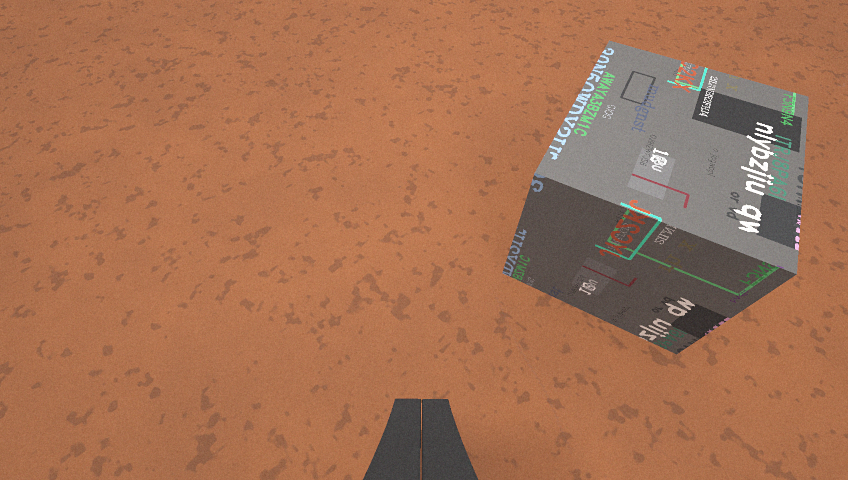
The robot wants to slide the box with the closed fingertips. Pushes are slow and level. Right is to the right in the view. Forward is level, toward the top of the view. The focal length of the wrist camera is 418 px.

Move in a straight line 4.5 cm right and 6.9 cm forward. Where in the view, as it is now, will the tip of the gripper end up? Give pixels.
[549, 202]

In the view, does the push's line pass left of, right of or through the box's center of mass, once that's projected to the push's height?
Left of it

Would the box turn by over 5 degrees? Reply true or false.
true
